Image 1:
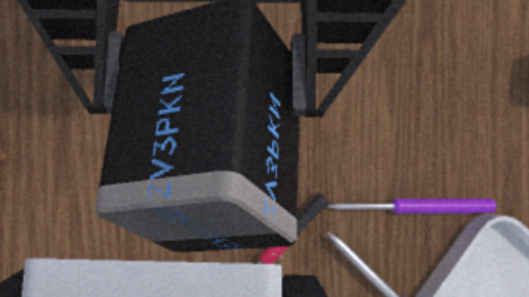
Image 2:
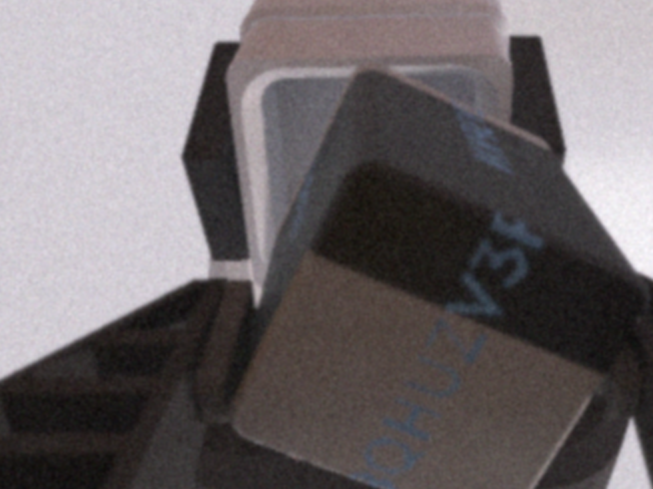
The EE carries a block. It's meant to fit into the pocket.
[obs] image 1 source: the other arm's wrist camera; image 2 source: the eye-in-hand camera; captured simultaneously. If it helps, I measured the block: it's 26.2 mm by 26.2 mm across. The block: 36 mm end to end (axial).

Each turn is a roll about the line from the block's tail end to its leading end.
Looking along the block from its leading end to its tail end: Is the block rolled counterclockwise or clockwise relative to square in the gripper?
counterclockwise

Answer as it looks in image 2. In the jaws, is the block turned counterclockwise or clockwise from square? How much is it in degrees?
clockwise, 27°
